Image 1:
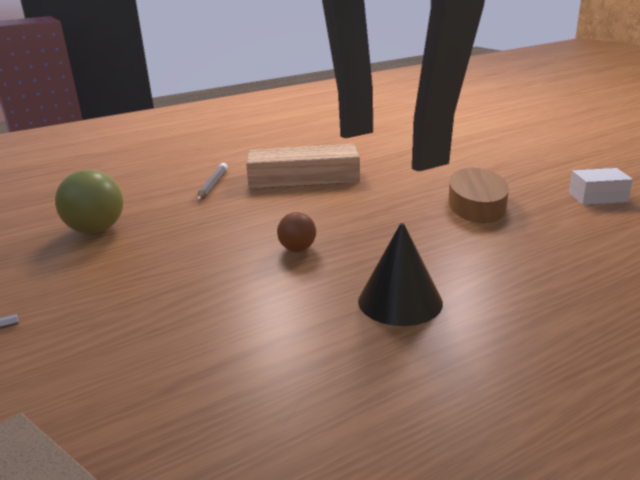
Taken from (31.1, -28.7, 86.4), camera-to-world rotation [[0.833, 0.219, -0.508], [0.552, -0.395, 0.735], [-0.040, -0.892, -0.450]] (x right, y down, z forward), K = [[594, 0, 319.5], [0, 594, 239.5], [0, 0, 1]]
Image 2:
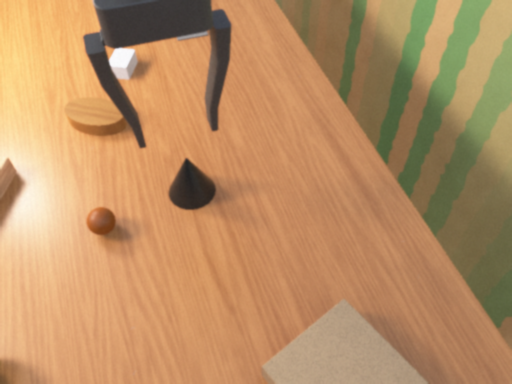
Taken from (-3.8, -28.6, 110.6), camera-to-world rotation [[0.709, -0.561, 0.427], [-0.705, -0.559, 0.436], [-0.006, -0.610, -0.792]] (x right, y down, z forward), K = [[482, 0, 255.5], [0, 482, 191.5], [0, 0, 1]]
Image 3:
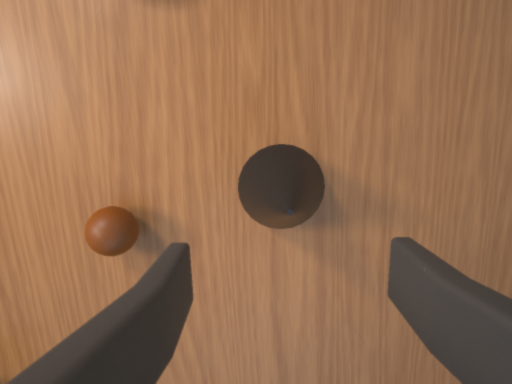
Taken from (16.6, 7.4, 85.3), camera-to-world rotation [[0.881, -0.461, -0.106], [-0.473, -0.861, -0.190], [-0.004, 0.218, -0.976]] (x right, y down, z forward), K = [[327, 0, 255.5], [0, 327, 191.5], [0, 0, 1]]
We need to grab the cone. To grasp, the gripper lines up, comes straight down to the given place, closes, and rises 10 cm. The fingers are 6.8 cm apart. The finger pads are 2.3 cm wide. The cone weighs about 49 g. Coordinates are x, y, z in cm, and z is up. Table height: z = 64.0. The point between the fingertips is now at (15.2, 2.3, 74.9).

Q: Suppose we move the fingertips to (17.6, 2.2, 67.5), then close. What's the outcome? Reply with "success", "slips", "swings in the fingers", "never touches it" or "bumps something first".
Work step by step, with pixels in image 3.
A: Open fingertips: (256, 195) and (377, 192)
Their height above the table: 3.5 cm
Way in: clear.
The fingers overlap it by 2.5 cm from their tips.
Width at the pads: 2.5 cm
Once gripped, the pads press on it about 25° from head-on.
Weight: about 49 g
Center of mass: (283, 192), 0.2 cm horizontally from the middle of where it's gripped
The pads can hold that.
Answer: success
